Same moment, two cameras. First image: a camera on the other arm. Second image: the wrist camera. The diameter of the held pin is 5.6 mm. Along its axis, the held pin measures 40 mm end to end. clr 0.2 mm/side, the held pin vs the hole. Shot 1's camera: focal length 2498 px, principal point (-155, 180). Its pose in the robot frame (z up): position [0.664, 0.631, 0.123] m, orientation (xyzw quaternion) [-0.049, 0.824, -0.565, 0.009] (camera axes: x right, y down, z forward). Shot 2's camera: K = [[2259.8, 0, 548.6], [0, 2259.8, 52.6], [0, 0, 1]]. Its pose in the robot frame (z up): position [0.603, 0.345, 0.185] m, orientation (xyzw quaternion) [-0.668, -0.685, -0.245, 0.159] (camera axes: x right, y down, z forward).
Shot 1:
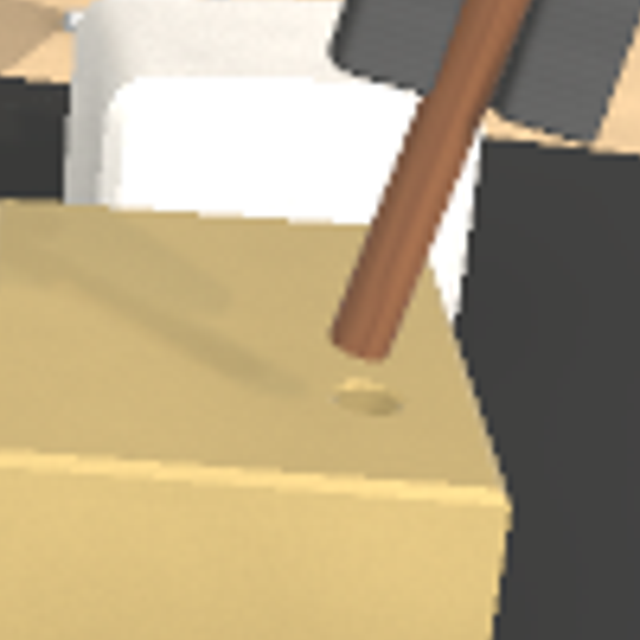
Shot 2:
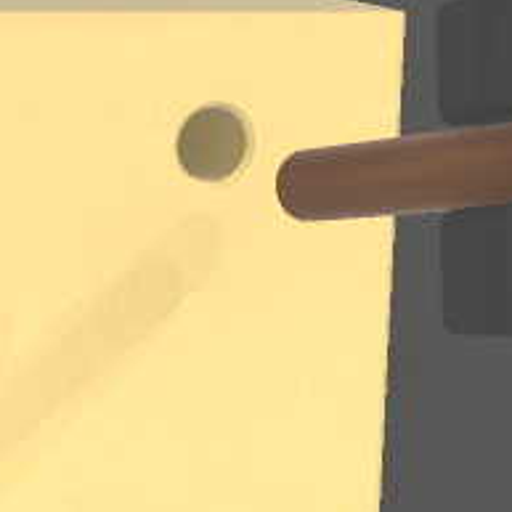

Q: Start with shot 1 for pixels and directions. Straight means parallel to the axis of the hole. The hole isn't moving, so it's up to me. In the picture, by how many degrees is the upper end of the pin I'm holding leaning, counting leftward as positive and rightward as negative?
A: -12.8°
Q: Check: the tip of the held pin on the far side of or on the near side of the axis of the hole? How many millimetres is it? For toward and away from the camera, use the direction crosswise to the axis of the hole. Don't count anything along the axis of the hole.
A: Near side, 4.9 mm
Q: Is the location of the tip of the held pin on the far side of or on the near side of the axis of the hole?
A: Near side
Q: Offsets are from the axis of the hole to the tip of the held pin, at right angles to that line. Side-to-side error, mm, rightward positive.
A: -1.4 mm
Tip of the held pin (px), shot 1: (358, 344)
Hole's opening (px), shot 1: (367, 397)
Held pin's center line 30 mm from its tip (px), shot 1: (477, 41)
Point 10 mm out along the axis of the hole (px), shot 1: (380, 298)
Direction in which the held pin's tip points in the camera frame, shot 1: [-0.25, 0.88, 0.40]
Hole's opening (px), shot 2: (214, 145)
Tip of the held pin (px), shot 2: (307, 185)
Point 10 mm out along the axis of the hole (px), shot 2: (270, 166)
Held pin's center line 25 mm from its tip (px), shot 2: (484, 166)
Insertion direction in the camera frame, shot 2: [-0.54, -0.12, 0.83]
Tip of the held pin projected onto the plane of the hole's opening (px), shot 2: (266, 169)
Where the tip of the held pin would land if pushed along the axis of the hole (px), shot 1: (349, 418)
